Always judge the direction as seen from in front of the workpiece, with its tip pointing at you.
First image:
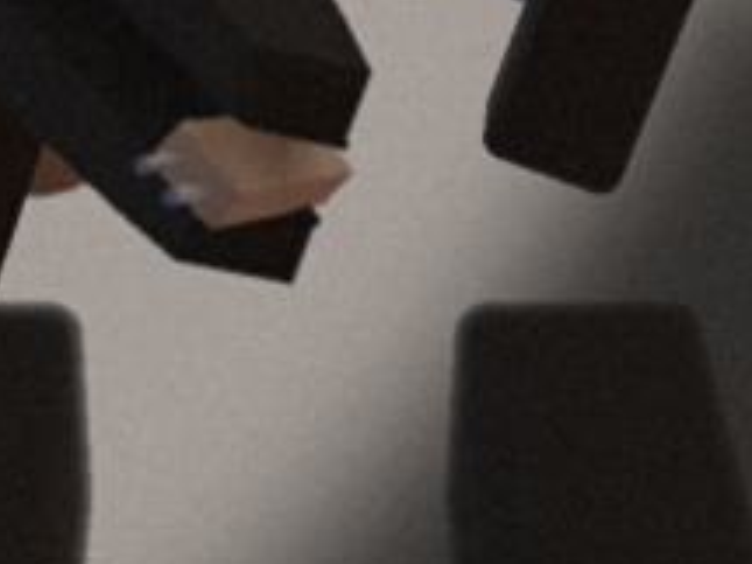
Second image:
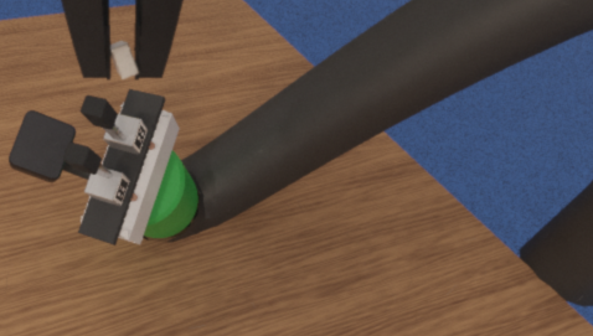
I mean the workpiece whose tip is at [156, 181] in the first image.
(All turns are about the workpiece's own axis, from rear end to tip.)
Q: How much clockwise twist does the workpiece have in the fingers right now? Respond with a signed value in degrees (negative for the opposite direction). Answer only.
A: 21
